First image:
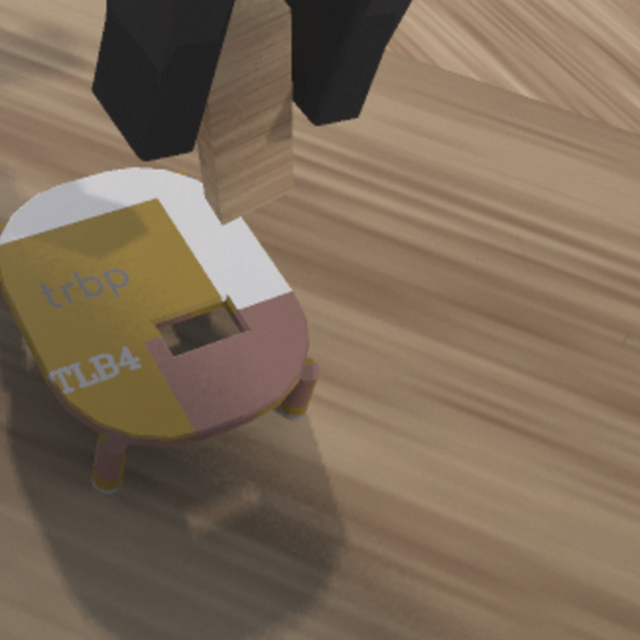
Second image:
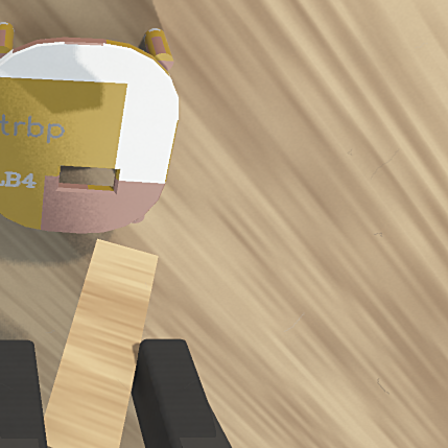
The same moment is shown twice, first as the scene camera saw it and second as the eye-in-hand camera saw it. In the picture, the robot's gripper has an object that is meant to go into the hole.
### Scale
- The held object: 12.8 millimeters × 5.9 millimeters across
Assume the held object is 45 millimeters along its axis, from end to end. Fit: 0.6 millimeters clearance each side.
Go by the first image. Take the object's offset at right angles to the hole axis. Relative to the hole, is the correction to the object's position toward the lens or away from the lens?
Toward the lens
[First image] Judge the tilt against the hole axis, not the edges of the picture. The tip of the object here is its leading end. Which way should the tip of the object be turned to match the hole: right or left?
Left
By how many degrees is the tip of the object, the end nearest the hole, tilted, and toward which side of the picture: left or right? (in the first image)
9° to the right
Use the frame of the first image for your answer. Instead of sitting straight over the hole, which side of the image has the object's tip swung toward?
Right
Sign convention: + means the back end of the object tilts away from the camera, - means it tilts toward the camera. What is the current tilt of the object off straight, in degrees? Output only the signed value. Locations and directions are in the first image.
-15
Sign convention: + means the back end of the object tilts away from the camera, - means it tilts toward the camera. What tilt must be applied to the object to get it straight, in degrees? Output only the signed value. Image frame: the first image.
+15
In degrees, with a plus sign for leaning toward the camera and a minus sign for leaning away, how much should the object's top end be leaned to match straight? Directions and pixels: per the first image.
-15°
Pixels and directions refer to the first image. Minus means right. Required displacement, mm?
2.8 mm
